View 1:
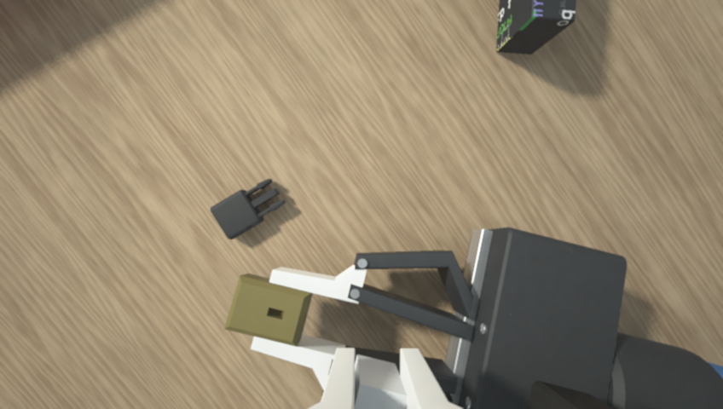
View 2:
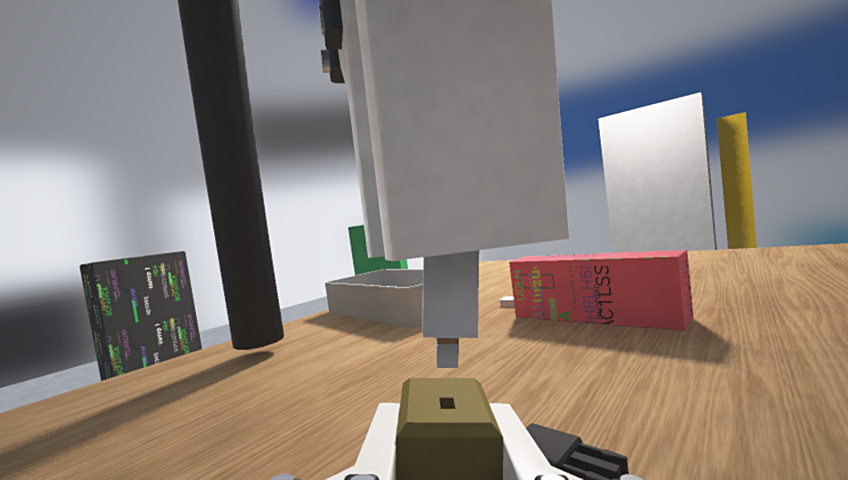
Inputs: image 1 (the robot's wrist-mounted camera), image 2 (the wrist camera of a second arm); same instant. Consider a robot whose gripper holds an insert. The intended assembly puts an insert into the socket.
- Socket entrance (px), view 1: (275, 313)
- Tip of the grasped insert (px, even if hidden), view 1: (372, 363)
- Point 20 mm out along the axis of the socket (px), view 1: (264, 323)
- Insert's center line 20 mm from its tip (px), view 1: (377, 384)
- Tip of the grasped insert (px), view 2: (446, 361)
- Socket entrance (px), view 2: (447, 403)
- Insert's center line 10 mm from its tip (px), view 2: (447, 296)
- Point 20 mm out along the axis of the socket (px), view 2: (448, 330)
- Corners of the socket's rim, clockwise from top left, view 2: (439, 397), (453, 397), (455, 409), (440, 409)
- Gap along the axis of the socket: 26.3 mm
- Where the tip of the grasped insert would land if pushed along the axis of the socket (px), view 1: (368, 344)
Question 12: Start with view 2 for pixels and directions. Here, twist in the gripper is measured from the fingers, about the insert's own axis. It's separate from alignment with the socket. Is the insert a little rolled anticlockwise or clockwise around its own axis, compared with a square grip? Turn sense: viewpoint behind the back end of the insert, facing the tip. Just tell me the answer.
Clockwise
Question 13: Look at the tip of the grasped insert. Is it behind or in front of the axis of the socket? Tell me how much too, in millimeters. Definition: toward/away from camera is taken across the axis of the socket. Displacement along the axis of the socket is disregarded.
46.7 mm in front
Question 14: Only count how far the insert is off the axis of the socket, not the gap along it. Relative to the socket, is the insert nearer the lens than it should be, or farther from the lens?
Nearer
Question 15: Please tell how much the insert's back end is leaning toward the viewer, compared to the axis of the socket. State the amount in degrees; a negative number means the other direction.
0
